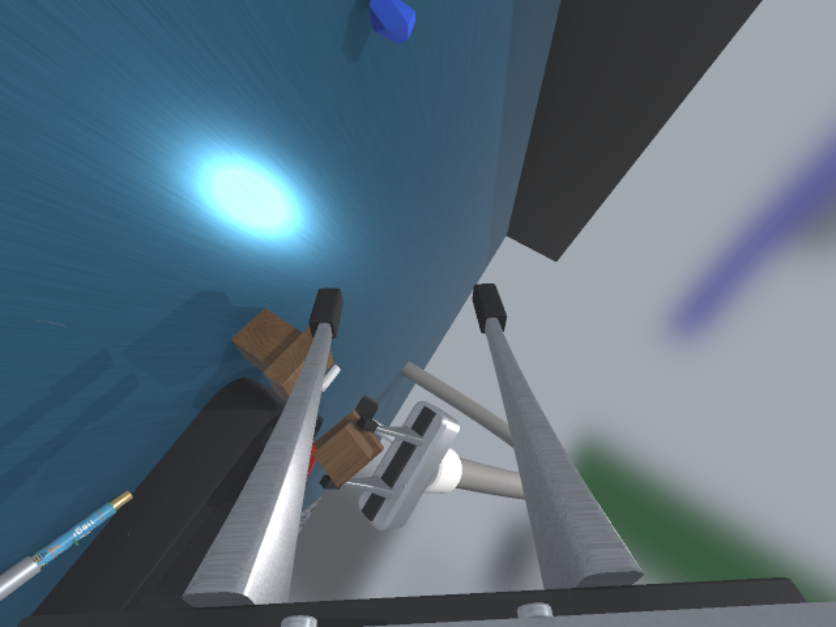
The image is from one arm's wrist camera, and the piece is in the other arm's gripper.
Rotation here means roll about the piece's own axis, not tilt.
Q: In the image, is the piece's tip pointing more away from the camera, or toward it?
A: toward

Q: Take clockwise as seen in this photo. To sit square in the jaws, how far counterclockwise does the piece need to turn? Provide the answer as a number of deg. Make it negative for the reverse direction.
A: +19

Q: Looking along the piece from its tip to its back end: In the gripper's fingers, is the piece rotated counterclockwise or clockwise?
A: clockwise
